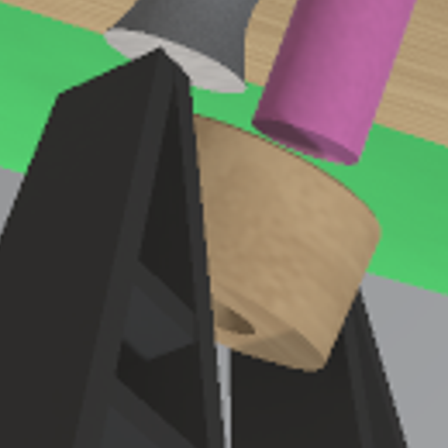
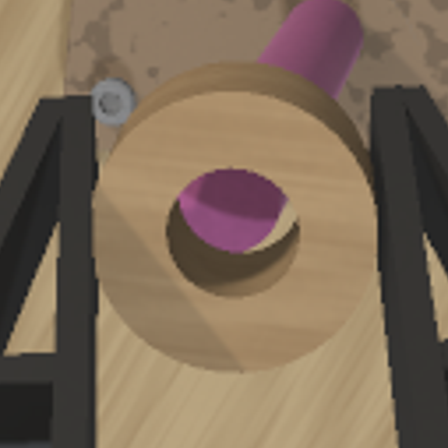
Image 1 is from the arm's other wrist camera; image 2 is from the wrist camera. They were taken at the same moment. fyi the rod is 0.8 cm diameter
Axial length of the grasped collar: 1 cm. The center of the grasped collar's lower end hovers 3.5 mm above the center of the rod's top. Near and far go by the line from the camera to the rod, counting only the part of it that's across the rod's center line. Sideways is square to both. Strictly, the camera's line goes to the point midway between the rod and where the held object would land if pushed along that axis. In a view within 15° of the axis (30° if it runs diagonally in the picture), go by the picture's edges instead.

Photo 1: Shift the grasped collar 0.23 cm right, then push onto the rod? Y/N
No. Swing the grasped collar's rear end 5° right and 5° away from the camera, pivoting on its leading end. Then make that move, and guide it straight on.
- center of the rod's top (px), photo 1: (304, 141)
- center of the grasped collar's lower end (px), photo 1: (257, 176)
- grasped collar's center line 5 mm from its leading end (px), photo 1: (227, 239)
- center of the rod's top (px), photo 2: (225, 199)
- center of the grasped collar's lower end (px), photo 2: (239, 192)
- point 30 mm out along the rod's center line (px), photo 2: (138, 345)
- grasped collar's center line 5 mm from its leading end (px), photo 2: (236, 212)
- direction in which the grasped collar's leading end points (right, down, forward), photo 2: [0.07, -0.12, 0.99]
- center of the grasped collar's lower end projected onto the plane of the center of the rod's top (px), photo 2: (247, 178)
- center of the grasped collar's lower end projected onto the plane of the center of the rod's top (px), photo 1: (274, 130)
